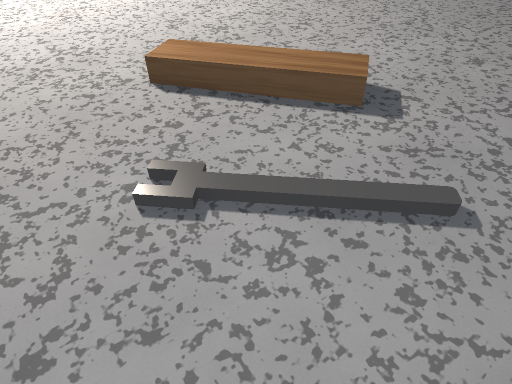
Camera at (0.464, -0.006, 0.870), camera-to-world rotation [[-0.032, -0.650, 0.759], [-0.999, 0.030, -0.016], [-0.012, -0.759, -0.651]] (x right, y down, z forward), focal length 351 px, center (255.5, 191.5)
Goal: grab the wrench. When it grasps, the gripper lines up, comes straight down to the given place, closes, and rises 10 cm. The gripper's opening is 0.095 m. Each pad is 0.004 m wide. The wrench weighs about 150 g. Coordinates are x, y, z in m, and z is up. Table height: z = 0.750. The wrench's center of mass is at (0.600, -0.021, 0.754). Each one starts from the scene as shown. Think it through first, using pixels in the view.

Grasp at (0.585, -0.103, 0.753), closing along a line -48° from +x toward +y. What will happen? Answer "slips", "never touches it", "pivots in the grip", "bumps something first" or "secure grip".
Open fingertips: (400, 262) and (486, 165)
Their height above the table: 0.003 m
Way in: clear.
The fingers overlap it by 0.005 m from their tips.
They meet a corner or a slope.
That's too steep for friction to hold.
Answer: slips

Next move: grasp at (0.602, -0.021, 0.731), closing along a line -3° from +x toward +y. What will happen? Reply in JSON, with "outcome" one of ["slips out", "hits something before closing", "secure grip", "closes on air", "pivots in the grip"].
Open fingertips: (280, 293) and (276, 168)
Their height above the table: -0.019 m
Way in: a finger hits the table at (285, 270).
Answer: {"outcome": "hits something before closing"}
